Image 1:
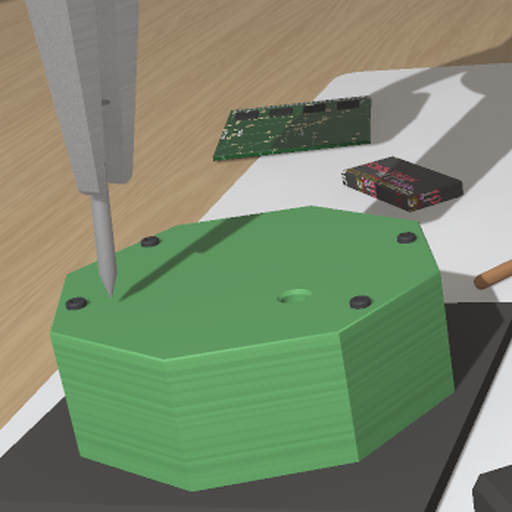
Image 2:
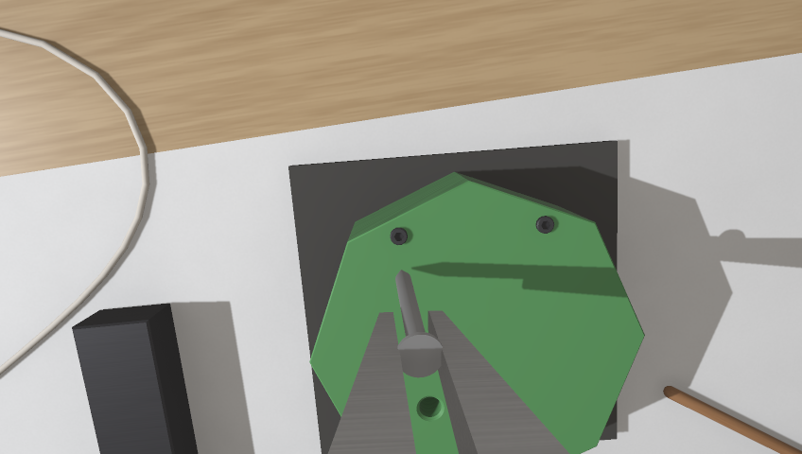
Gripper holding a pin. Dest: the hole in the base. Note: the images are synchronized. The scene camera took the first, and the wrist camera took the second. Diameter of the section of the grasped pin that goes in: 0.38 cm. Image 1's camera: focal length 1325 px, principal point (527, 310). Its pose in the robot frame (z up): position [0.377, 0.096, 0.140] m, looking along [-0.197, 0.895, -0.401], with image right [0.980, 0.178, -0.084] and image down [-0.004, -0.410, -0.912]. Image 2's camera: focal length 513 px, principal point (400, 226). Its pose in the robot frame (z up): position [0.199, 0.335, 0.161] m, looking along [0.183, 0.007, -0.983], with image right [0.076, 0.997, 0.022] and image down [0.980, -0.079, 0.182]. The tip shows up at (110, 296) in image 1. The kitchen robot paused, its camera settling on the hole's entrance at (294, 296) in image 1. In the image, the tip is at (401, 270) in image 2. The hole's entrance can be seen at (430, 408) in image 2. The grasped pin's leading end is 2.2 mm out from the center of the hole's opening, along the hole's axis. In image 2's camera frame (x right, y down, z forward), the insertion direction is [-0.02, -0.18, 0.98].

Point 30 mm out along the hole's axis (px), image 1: (271, 160)
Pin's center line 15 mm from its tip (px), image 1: (103, 230)
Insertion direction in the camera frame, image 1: [0.08, 0.91, 0.40]
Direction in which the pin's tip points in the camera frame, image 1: [-0.01, 0.93, 0.37]
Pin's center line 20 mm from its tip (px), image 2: (408, 303)
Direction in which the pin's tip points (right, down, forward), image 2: [-0.08, -0.27, 0.96]
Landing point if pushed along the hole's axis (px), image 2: (401, 268)
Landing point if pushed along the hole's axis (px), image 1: (113, 306)
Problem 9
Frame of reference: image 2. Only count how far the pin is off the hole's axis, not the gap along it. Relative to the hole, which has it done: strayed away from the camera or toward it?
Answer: toward
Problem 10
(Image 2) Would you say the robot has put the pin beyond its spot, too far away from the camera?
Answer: No
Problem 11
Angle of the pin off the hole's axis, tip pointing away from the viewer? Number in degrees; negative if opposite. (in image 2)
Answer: -5
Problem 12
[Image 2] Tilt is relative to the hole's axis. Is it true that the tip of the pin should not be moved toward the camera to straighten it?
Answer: Yes
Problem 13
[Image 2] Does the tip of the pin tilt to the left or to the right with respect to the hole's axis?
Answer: Left
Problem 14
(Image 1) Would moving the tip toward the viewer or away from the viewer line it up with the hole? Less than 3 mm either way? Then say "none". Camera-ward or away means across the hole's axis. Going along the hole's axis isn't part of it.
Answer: Toward
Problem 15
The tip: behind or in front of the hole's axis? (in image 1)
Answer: Behind
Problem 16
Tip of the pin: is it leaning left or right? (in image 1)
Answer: Left.
